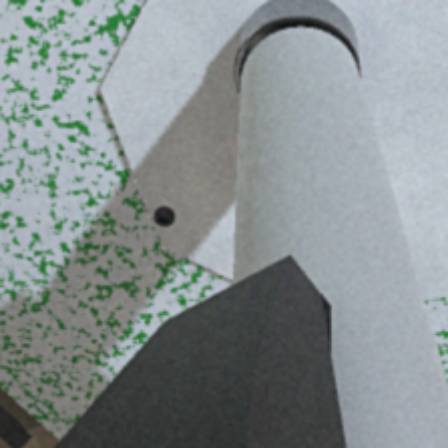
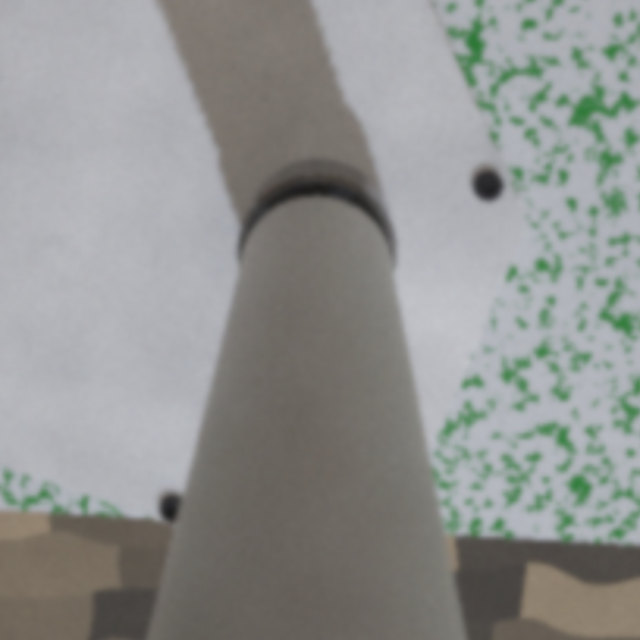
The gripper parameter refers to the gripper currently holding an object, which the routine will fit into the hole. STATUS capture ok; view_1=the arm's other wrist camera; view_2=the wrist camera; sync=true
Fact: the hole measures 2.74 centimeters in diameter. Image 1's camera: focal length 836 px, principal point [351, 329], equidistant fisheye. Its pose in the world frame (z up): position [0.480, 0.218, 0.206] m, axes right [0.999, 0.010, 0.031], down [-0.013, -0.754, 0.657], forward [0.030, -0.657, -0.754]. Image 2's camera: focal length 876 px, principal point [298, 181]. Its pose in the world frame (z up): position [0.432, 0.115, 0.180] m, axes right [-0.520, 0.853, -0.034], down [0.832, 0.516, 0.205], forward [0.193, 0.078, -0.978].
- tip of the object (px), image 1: [299, 82]
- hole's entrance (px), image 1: [296, 74]
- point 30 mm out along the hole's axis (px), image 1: [293, 132]
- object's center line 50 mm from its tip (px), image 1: [312, 184]
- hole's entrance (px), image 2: [317, 253]
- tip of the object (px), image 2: [316, 268]
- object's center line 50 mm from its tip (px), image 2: [312, 417]
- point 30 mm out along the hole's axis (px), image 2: [314, 309]
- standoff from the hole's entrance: 5.8 mm
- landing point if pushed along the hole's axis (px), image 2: [316, 258]
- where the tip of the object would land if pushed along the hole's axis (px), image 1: [300, 72]

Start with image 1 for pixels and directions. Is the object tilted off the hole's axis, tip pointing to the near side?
no

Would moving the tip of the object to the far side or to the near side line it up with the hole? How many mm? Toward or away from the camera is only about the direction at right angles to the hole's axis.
far side, 0.5 mm

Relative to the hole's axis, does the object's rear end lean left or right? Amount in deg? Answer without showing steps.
right, 4°

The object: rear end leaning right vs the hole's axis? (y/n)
yes

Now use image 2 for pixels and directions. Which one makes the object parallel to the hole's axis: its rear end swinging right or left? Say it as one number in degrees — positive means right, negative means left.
0

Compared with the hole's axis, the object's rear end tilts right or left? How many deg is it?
0°

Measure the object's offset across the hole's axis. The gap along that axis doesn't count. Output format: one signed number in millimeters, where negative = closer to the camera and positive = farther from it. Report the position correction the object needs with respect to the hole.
-0.9

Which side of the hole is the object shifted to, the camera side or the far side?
The far side, 0.9 mm.
